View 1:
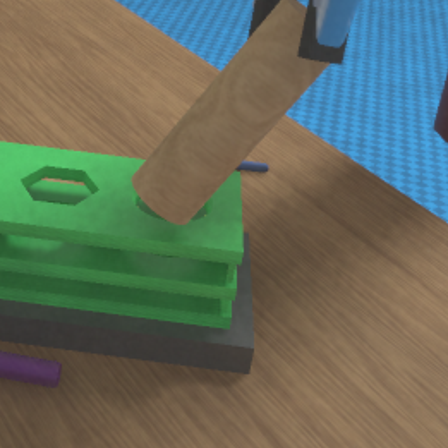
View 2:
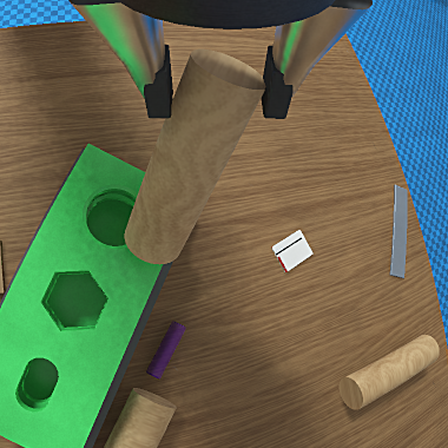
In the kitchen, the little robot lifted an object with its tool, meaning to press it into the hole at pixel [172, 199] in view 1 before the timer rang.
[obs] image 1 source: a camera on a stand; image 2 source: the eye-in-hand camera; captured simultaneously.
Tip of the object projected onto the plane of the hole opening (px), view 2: [149, 244]
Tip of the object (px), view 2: [153, 240]

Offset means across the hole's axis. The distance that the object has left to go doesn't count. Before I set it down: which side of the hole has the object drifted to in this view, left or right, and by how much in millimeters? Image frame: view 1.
Left, 5.6 millimeters

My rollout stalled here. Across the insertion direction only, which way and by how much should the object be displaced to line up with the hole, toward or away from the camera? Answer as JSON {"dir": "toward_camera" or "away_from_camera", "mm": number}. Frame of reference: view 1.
{"dir": "away_from_camera", "mm": 24.8}

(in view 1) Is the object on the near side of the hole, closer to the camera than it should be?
Yes
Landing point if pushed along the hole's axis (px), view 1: [156, 226]
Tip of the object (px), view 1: [160, 198]
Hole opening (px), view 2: [115, 216]
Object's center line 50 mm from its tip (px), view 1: [232, 115]
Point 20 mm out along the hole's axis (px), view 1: [177, 162]
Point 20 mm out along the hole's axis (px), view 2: [117, 207]

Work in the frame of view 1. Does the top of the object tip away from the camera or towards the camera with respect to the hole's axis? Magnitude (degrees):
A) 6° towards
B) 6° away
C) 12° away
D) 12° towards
B

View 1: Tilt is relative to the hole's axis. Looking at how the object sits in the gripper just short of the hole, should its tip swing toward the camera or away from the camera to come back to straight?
Its tip should swing 6° away from the camera.
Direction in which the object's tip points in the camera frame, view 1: [-0.60, 0.73, 0.34]

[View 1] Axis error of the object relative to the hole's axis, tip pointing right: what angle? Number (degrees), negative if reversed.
-31

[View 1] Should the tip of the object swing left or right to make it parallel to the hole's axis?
Right
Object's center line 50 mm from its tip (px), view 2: [183, 170]

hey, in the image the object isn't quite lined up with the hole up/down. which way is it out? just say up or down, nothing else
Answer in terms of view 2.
down

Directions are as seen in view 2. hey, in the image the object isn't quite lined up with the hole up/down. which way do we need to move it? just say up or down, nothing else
up
